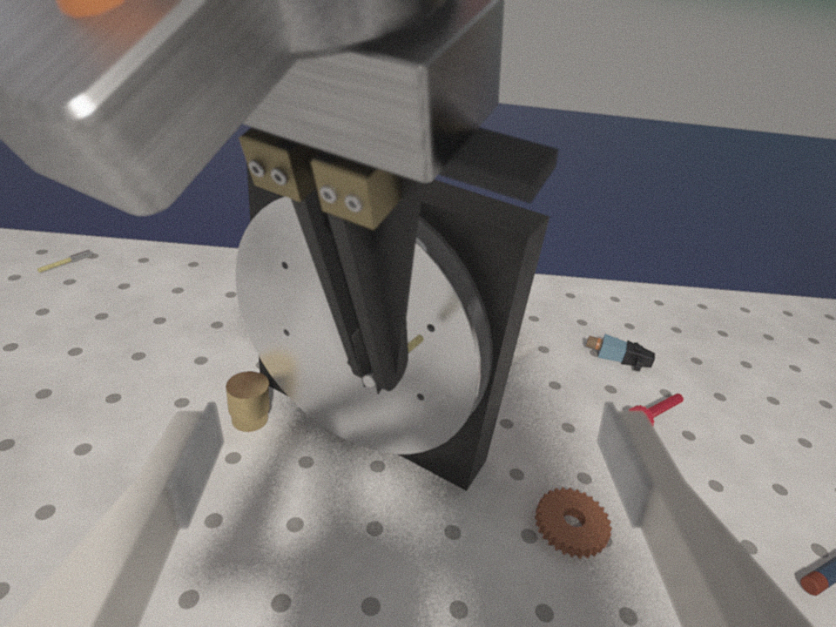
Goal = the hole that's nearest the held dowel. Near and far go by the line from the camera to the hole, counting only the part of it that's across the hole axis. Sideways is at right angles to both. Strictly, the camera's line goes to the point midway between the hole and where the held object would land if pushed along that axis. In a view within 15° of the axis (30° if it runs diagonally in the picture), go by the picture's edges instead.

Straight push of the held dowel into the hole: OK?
Not yet. Swing the held dowel's tail end 3° down in the image and 5° away from the camera, pivoting on its tip. Then slide it straight in.
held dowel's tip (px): (420, 338)
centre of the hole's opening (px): (430, 328)
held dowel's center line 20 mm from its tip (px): (398, 356)
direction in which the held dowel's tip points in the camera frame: [0.49, -0.37, 0.79]
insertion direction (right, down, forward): [0.50, -0.45, 0.74]
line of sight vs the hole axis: 42°
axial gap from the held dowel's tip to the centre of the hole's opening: 11 mm
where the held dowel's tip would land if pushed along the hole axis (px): (430, 327)
